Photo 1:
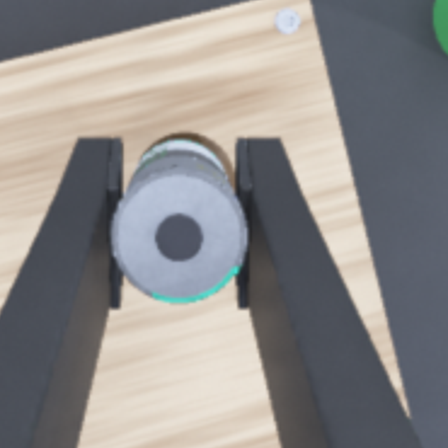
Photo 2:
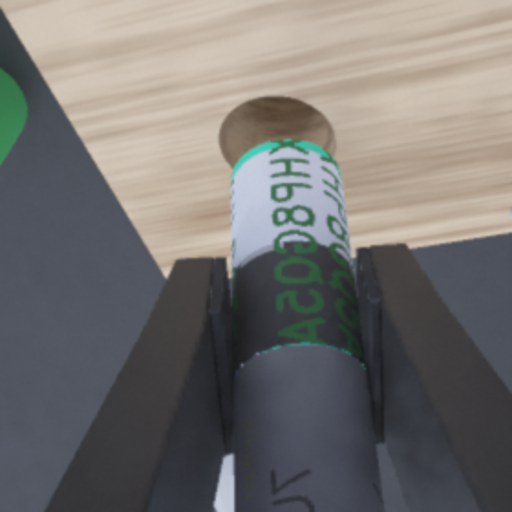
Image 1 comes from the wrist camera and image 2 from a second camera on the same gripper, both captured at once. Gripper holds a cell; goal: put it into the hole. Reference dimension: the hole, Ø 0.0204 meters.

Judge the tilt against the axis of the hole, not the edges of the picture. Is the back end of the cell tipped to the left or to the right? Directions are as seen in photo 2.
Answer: right
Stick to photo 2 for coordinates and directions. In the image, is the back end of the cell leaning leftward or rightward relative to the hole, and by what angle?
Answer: Rightward, 6°
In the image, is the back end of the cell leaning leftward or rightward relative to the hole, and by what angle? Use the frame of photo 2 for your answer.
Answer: Rightward, 6°
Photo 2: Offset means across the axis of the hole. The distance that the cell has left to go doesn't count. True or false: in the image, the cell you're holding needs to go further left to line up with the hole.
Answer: True
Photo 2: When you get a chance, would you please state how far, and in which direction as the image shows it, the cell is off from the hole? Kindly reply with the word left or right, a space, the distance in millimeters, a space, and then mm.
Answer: right 2 mm
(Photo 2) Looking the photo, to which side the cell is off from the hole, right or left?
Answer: Right
